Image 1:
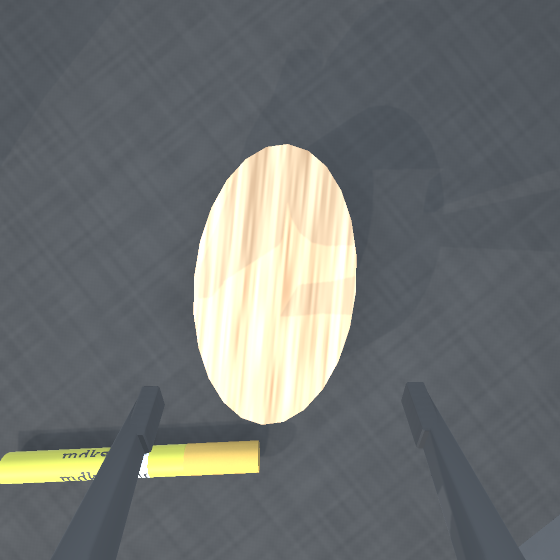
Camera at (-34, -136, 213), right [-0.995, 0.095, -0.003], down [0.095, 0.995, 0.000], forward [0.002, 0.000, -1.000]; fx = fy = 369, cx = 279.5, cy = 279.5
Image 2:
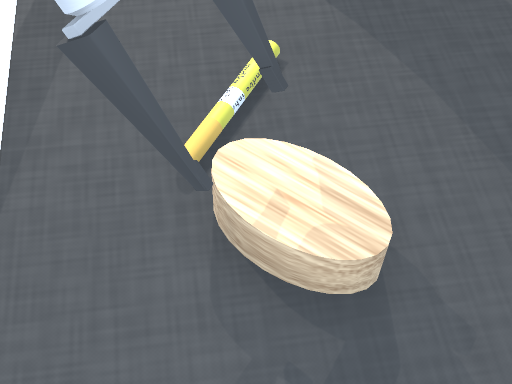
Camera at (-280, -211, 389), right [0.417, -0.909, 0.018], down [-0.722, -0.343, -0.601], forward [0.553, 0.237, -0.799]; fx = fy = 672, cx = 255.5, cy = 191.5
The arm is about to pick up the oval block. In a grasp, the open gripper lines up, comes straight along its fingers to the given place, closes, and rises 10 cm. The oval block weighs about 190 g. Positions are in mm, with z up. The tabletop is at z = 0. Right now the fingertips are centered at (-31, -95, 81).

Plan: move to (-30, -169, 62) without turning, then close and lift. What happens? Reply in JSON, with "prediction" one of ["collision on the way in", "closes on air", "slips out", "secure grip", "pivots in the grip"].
{"prediction": "closes on air"}

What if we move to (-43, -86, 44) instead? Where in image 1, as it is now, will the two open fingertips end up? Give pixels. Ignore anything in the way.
(217, 386) and (404, 383)

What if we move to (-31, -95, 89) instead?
(155, 402) and (410, 398)

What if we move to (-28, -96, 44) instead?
(181, 368) and (369, 365)

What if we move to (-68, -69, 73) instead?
(272, 449) and (499, 445)

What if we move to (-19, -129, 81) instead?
(120, 305) and (360, 301)

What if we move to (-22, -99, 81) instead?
(137, 385) and (378, 381)

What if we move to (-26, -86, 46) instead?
(179, 393) and (369, 390)

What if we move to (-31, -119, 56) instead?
(176, 320) and (378, 317)
